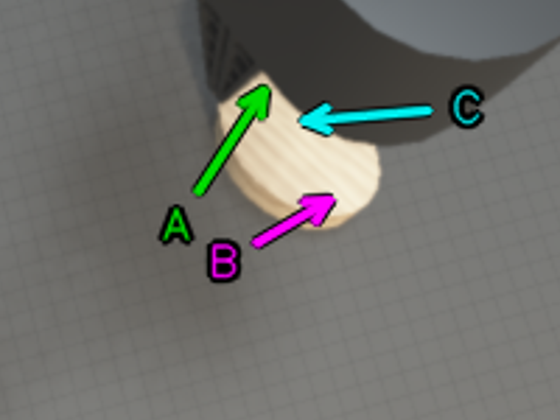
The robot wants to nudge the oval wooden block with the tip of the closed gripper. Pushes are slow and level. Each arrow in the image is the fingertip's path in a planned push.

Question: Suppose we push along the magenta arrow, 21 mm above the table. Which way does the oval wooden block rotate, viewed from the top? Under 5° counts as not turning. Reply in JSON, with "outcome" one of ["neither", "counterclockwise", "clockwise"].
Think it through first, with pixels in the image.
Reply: The push goes from (256, 243) to (329, 200).
In the image, it goes mostly right.
The center of mass is at (293, 148).
The push's line passes below the center of mass.
Pushing right, below the center of mass, turns it counterclockwise.
Answer: {"outcome": "counterclockwise"}
